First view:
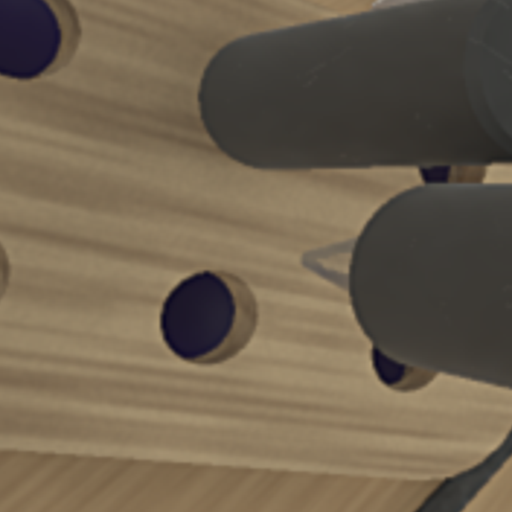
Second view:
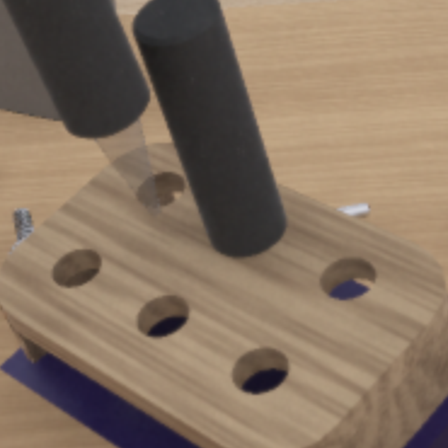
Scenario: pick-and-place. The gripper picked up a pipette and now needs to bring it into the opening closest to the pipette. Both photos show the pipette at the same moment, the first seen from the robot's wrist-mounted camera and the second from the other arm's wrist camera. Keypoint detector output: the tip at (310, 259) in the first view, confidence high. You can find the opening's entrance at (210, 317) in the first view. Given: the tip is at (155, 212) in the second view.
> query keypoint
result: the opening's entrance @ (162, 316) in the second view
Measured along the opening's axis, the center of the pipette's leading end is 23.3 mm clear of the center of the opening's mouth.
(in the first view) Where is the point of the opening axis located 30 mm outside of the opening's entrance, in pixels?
(327, 337)
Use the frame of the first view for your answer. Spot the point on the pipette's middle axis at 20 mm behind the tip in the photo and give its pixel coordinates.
(396, 270)
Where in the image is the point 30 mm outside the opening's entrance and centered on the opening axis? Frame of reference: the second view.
(120, 215)
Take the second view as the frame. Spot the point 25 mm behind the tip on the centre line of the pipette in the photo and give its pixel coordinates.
(112, 120)
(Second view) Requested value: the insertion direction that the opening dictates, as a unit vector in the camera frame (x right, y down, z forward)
[0.27, 0.70, 0.66]
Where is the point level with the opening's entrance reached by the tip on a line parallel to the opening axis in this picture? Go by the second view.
(186, 289)
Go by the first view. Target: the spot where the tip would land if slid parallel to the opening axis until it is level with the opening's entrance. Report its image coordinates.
(222, 252)
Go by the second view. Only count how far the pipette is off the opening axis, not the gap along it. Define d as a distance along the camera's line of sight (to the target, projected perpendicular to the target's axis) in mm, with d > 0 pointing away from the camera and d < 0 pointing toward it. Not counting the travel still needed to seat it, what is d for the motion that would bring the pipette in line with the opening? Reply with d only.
-4.6
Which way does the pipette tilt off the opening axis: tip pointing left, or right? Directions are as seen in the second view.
right
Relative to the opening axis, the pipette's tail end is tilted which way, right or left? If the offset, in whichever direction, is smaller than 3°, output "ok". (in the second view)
ok
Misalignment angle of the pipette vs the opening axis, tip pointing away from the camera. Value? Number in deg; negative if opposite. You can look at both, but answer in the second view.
-2
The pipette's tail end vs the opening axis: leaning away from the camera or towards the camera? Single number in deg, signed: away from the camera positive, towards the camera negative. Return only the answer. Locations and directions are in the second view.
2
